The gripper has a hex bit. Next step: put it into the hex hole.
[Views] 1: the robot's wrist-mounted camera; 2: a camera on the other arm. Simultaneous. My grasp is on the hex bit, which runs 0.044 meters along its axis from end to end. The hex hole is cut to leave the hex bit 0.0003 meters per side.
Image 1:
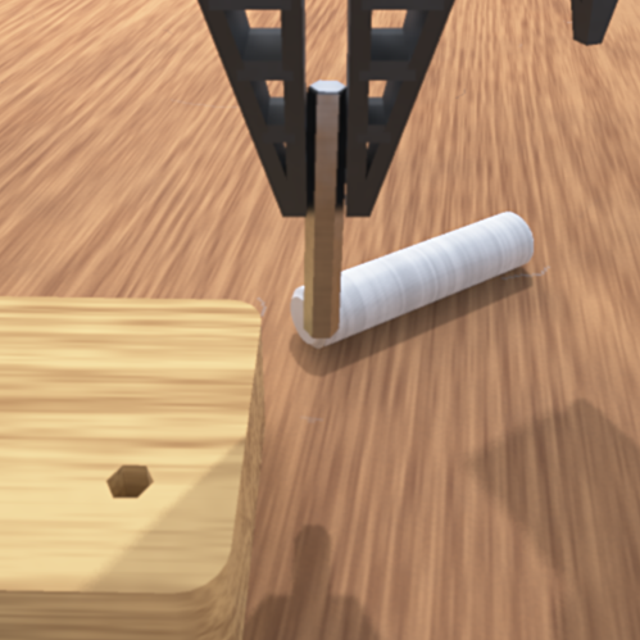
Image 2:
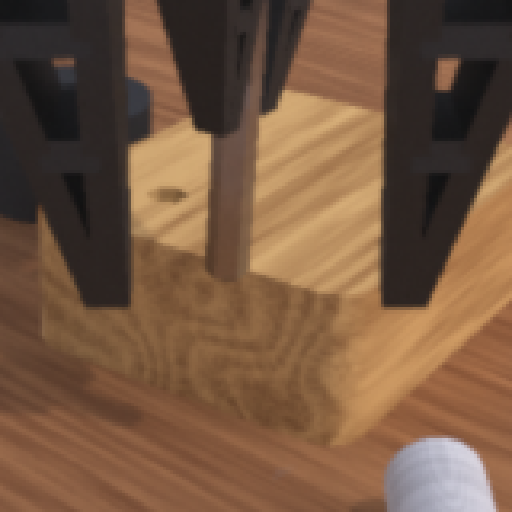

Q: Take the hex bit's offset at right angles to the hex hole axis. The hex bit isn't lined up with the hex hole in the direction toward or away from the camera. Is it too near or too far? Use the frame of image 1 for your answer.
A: Too far
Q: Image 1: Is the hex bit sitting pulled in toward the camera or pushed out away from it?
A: Pushed out away from the camera, 24 mm.
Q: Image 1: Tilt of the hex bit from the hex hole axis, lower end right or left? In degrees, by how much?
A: 1.5° left
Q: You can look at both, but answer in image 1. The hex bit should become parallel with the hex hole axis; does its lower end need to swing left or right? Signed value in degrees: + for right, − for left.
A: 1.5
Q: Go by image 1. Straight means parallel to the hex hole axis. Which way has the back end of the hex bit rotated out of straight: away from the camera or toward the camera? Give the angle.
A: Away from the camera, 2.2°
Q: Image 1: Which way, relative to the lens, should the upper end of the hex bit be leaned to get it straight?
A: Toward the lens
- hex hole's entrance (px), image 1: [129, 481]
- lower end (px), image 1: [321, 330]
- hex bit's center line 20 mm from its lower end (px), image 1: [324, 227]
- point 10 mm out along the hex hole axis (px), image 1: [121, 430]
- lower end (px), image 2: [226, 273]
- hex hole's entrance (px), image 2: [167, 194]
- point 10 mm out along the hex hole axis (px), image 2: [168, 136]
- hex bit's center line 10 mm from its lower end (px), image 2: [230, 208]
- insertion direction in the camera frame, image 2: [-0.04, 0.89, 0.45]
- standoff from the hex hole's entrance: 5 mm
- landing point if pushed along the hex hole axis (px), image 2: [225, 304]
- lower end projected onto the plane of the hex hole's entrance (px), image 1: [321, 352]
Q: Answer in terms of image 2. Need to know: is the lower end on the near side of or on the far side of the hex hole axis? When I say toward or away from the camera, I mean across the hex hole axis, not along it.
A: near side
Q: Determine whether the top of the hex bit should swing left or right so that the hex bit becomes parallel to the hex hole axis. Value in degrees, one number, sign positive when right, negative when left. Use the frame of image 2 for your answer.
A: -1.4
